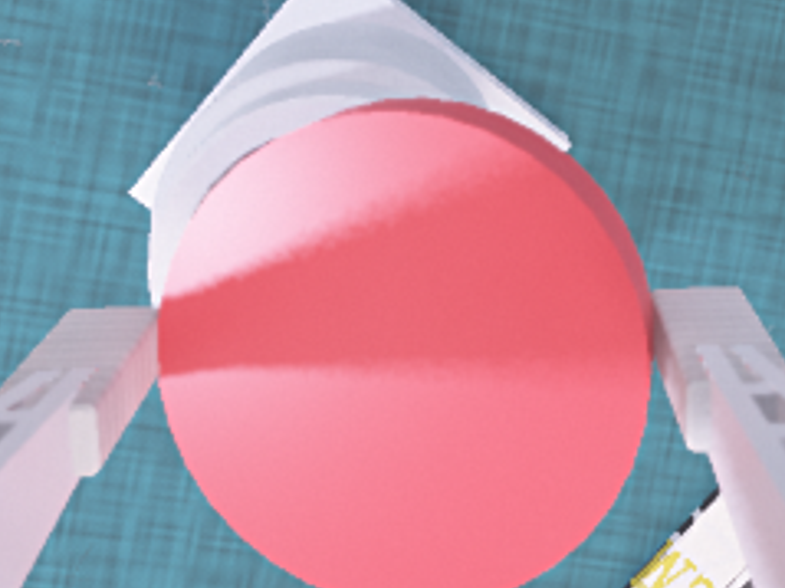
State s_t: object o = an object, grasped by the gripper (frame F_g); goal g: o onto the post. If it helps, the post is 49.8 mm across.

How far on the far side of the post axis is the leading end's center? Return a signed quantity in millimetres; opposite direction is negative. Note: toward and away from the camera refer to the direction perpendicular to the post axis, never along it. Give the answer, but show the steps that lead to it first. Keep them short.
Leading end at (422, 327), post at (329, 271)
Gap along the axis ≈ 24.5 mm
Pushed straight on, it lands at (422, 258)
Its miss has a component of 22.2 px toward the camera
Scale that way ≈ 6.9 px/mm
Offset = 22.2 / 6.9 = 3.2 mm
So: -3.2
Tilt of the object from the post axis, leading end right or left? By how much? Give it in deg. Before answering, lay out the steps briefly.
Leading end at (422, 327)
10 mm back along its center line: (400, 355)
If it were straight, that would be at (422, 362)
The difference has a component of 22.3 px left
At about 9.04 px/mm, that's 22.3 / 9.04 = 2.5 mm
Its back end leans asin(2.5 / 10) = 14° that way, so its leading end points right
So: right, 14 deg
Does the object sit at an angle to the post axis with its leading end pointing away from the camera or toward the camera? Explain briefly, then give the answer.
Leading end at (422, 327)
10 mm back along its center line: (400, 355)
If it were straight, that would be at (422, 362)
The difference has a component of 3.7 px toward the camera
At about 8.6 px/mm, that's 3.7 / 8.6 = 0.4 mm
Its back end leans asin(0.4 / 10) = 2° that way, so its leading end points away from the camera
So: away
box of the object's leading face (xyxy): [203, 98, 653, 549]
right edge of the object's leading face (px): (652, 367)
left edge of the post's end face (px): (154, 255)
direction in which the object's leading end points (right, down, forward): [0.15, -0.07, 0.99]
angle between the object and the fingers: 12 deg
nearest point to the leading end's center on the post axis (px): (313, 343)
